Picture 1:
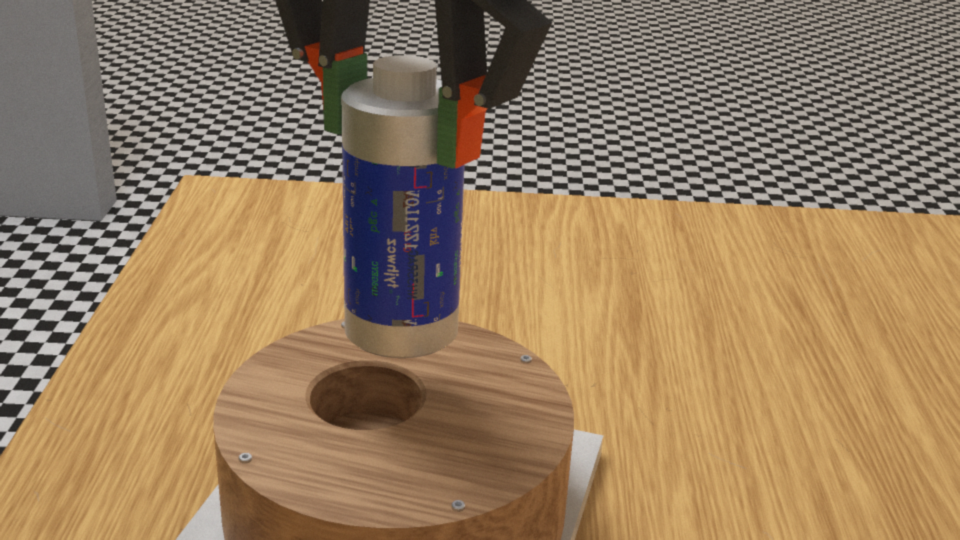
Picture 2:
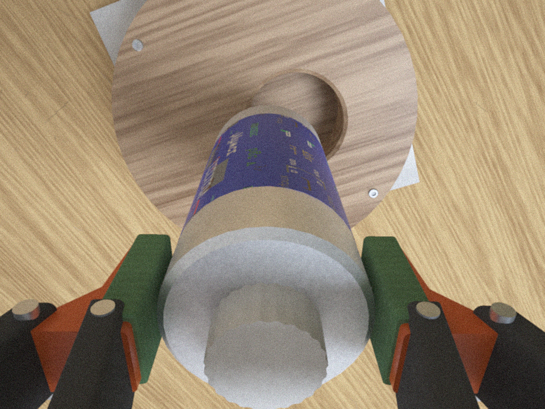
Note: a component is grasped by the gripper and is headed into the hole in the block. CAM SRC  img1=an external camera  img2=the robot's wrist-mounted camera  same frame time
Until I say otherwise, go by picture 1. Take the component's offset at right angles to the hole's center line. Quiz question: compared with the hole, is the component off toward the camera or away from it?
Toward it
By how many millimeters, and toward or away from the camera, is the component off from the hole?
2.2 mm toward the camera.
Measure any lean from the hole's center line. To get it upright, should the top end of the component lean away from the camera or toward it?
toward
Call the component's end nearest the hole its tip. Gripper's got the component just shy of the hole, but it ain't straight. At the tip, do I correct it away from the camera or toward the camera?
Away
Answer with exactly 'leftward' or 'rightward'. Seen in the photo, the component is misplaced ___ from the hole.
rightward
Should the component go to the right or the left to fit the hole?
It should go to the left.
